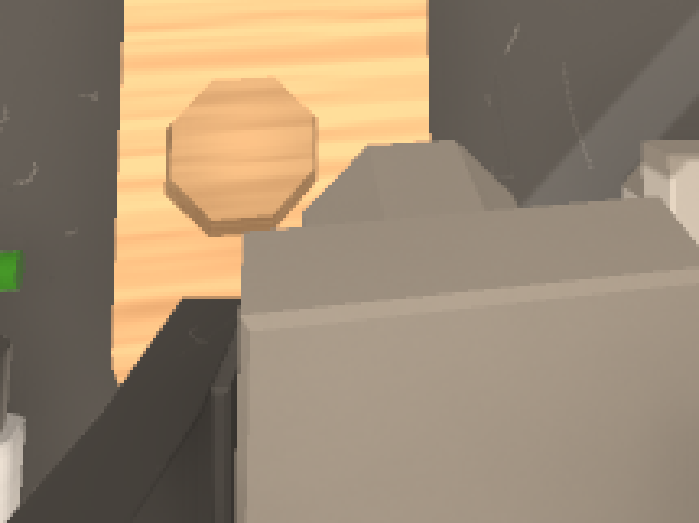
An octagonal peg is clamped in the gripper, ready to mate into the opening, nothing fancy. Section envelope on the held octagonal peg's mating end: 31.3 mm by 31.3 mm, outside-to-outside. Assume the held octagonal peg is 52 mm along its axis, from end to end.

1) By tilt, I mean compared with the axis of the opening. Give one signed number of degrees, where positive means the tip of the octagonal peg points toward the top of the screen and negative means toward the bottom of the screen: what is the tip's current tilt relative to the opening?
14
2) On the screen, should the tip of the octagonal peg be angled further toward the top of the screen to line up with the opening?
No
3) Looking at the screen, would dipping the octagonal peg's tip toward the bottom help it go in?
Yes
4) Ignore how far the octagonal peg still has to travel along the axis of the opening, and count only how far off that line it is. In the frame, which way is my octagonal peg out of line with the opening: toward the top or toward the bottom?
top
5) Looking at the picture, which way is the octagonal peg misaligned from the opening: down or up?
Up
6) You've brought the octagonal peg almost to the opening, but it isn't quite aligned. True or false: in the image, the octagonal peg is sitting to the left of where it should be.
False
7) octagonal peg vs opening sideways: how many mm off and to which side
26.1 mm, right
